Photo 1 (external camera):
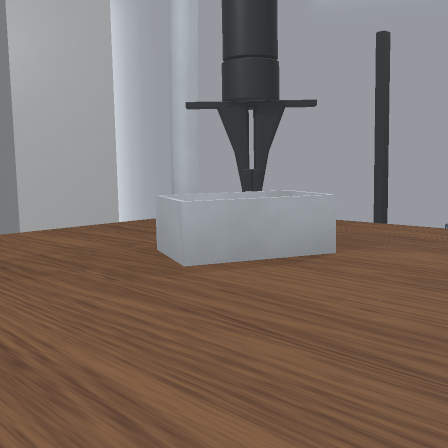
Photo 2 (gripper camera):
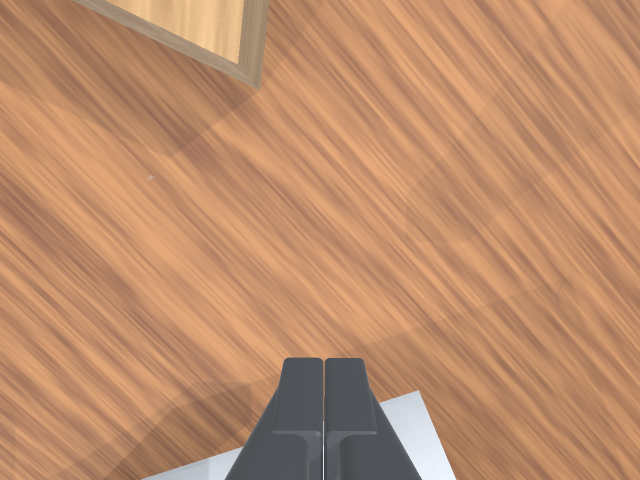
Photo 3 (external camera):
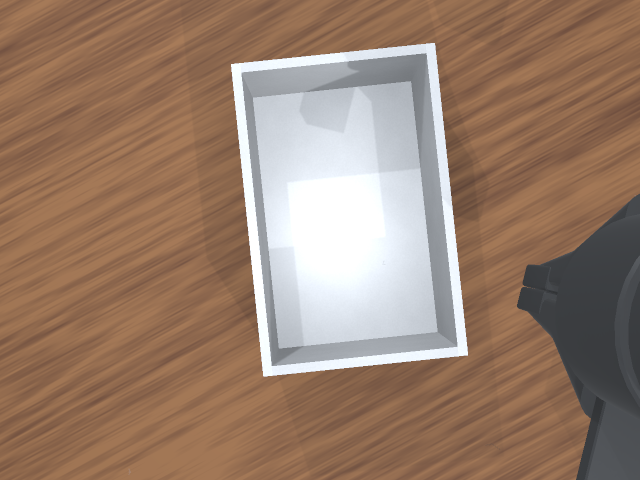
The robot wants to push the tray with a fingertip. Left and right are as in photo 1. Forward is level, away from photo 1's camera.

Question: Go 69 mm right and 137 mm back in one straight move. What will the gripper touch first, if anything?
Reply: The tray
